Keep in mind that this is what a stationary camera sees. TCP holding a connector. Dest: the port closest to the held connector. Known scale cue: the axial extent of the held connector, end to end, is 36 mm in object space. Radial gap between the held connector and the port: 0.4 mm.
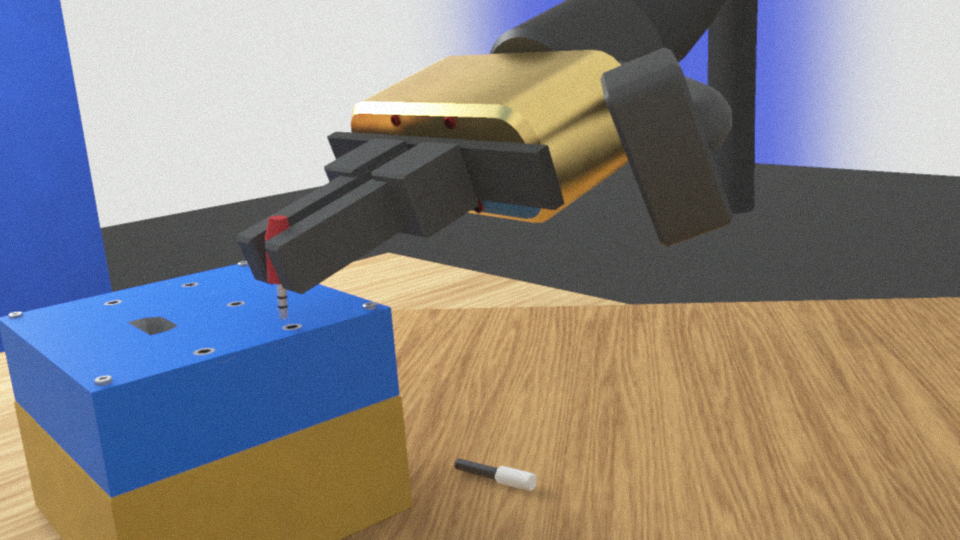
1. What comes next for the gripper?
Swing the connector's back end 3.9° left and 2.1° to the far side, pivoting on its leading end. Shift the connector 3 mm right and 2 mm to the near side. Then slide it straight in.
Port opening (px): [291, 327]
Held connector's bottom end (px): [283, 318]
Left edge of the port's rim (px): [285, 327]
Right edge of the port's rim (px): [298, 326]
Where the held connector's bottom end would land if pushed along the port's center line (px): [284, 326]
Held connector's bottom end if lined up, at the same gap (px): [291, 319]
